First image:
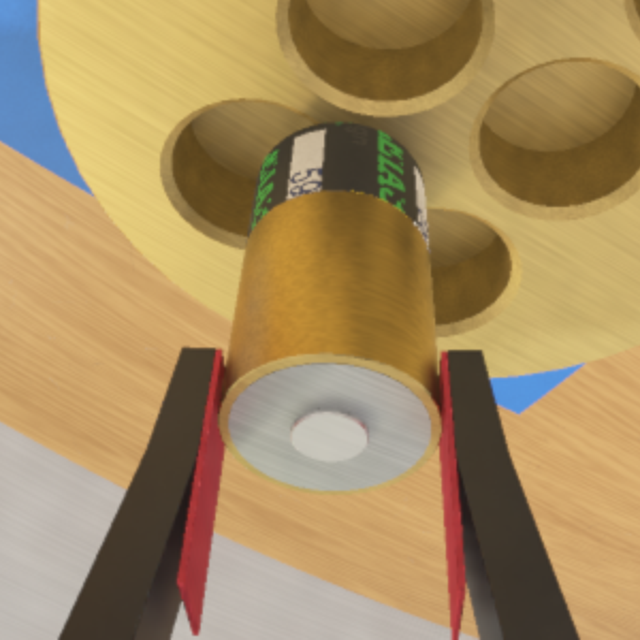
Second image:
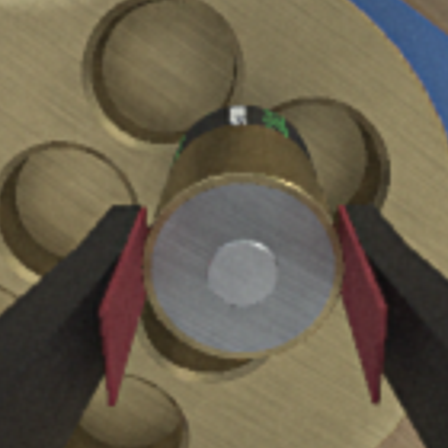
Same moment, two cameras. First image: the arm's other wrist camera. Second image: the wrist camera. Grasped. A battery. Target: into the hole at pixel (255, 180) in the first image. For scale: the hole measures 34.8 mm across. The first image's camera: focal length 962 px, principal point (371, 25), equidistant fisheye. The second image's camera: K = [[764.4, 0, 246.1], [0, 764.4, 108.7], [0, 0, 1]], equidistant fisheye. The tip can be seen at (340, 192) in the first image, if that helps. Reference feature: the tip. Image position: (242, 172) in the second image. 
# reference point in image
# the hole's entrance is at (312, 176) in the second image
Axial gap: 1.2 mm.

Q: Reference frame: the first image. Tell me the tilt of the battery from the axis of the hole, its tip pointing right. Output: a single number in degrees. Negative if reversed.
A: -1
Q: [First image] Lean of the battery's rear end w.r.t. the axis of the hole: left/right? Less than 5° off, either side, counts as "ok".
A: ok
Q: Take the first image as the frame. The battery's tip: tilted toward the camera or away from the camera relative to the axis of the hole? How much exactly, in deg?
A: 4° away
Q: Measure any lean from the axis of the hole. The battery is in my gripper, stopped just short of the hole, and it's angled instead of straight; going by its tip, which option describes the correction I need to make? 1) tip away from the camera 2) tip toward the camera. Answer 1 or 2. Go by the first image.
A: 2
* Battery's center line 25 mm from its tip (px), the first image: (336, 275)
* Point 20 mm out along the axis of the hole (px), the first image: (240, 248)
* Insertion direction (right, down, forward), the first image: [0.04, -0.49, 0.87]
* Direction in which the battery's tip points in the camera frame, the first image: [0.00, -0.44, 0.90]
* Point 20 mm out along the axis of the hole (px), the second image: (323, 196)
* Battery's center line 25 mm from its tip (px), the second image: (242, 204)
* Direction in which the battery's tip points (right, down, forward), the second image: [-0.01, -0.18, 0.98]
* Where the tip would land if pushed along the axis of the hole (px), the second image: (242, 171)
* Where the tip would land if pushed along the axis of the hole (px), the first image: (340, 188)
